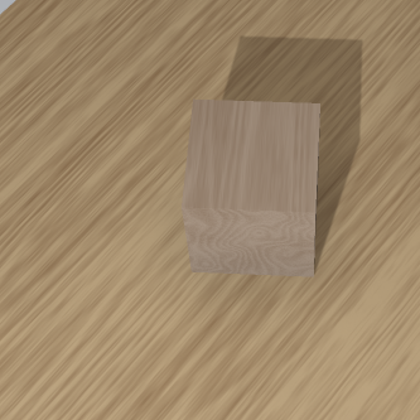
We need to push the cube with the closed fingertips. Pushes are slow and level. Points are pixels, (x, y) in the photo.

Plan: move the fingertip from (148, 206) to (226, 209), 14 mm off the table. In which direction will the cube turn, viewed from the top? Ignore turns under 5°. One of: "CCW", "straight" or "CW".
straight
